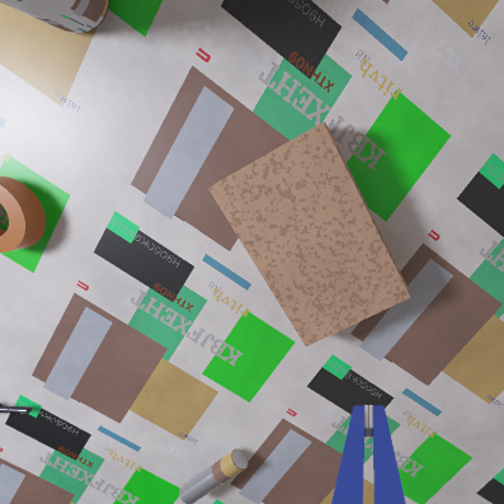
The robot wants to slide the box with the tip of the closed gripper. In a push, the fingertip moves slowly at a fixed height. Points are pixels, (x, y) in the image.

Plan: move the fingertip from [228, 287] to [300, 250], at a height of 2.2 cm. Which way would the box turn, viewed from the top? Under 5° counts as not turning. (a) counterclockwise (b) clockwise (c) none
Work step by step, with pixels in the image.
In the image, it goes mostly right.
The center of mass is at [316, 241].
The push's line passes through the center of mass.
Pushing right, through the center of mass, slides it with almost no turn.
Answer: c
